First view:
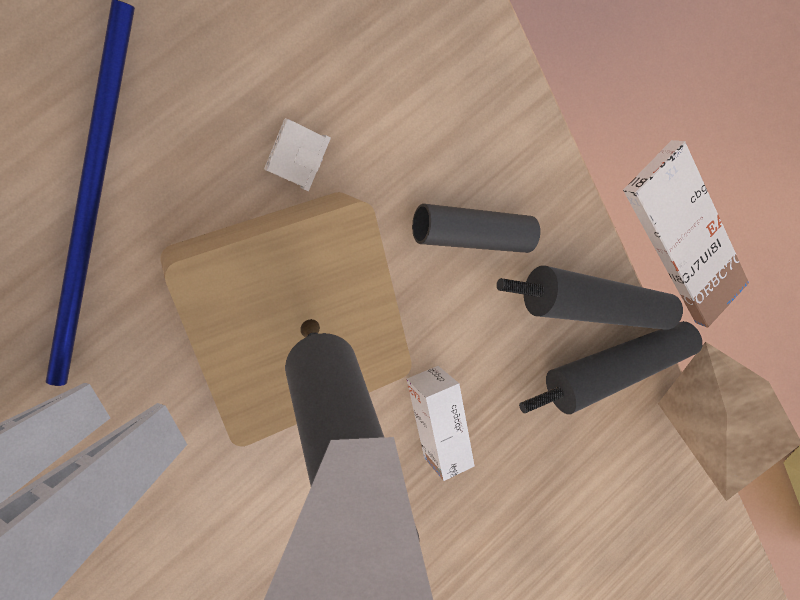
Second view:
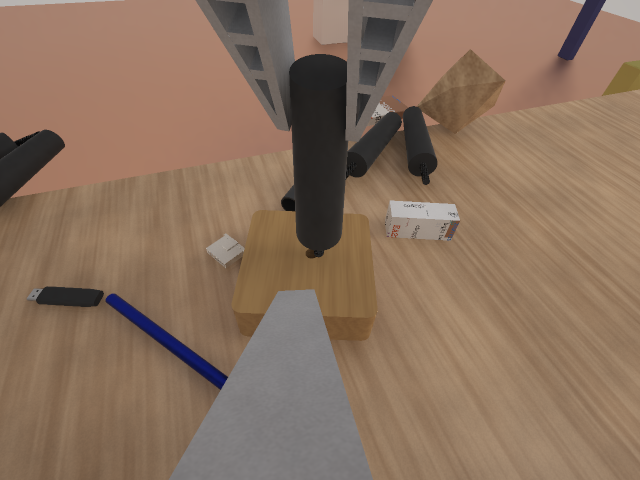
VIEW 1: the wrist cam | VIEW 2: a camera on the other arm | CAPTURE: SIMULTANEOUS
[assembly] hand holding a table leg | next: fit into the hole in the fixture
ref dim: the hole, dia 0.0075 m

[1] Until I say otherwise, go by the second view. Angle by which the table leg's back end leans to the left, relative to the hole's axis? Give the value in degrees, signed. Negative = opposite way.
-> 1.0

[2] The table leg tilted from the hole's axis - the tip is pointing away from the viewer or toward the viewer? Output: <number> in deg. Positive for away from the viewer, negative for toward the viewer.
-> 9.8

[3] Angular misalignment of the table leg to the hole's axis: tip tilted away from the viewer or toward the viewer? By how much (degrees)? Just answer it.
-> Away, 9.8 degrees

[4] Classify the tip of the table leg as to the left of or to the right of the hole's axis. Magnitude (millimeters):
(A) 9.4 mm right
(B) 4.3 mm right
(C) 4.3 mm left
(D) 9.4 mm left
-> B

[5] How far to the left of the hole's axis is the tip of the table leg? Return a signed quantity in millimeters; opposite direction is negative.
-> -4.3
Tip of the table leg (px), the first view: (313, 339)
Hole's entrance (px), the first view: (310, 328)
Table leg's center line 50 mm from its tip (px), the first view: (332, 404)
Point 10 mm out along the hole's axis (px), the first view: (317, 337)
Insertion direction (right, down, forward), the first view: [-0.41, -0.29, 0.87]
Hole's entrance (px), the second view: (311, 253)
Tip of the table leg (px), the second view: (318, 253)
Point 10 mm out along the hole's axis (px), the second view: (311, 242)
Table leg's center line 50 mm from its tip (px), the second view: (319, 199)
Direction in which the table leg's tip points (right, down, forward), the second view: [-0.01, 0.53, 0.85]
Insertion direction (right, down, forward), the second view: [-0.03, 0.67, 0.74]
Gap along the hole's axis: 0.6 mm
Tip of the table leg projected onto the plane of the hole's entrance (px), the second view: (318, 253)
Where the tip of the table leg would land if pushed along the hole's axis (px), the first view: (313, 338)

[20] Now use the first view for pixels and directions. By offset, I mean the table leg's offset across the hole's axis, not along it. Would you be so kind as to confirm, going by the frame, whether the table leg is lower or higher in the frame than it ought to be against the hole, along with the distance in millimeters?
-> Lower, 4.1 mm
